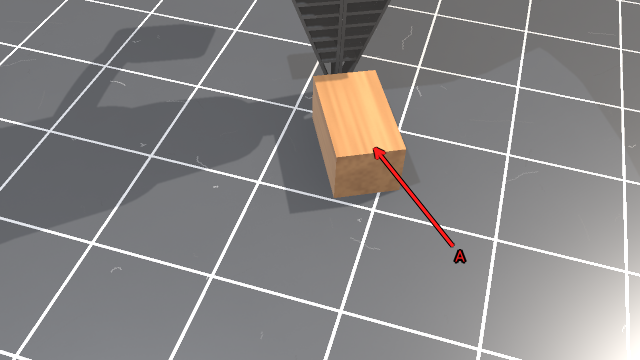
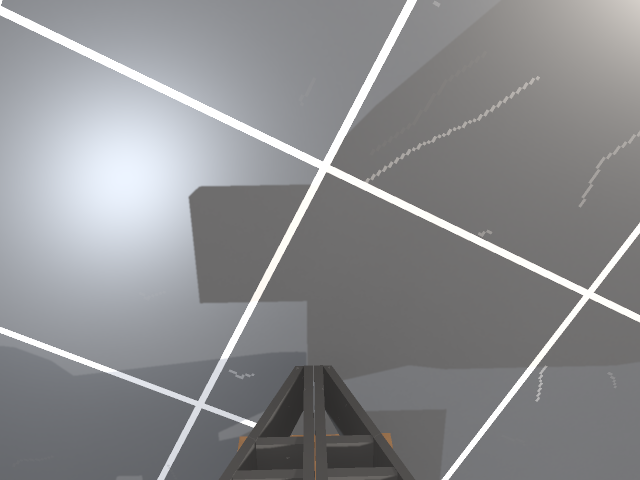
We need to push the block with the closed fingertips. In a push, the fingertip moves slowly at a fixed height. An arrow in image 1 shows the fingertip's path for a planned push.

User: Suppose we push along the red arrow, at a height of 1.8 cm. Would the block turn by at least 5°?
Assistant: No.
